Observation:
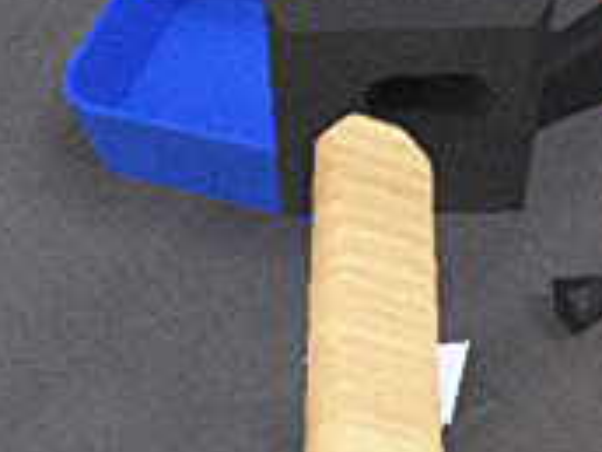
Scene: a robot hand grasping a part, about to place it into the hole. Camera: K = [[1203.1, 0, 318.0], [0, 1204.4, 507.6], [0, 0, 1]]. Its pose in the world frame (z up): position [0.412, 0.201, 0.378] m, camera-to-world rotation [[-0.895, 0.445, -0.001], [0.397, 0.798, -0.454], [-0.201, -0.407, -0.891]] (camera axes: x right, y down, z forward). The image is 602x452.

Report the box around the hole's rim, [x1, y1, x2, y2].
[364, 73, 491, 127]
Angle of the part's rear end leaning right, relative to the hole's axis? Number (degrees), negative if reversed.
-1
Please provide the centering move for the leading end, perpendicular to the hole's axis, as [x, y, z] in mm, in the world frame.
[-5.3, 2.4, -1.3]
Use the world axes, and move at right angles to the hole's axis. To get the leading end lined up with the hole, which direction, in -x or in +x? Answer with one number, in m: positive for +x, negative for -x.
-0.0053
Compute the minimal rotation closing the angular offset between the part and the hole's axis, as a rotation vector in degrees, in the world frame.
[1, 0, 1]
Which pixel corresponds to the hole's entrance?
[427, 101]
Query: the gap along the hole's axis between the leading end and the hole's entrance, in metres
0.0053 m
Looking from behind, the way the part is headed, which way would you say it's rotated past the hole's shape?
Clockwise.
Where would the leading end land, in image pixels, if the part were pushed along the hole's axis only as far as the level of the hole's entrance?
[372, 100]
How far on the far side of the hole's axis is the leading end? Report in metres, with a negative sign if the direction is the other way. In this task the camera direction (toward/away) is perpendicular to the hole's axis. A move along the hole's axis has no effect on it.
-0.0007
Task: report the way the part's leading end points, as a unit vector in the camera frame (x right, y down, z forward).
[0.02, -0.86, 0.52]
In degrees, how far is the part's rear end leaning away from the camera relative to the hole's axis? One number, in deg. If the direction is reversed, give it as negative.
+1
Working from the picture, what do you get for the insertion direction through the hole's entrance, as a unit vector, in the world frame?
[-0.38, -0.91, -0.13]
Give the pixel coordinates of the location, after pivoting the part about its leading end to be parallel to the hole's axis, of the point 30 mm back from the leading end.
[379, 353]
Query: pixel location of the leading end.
[373, 133]
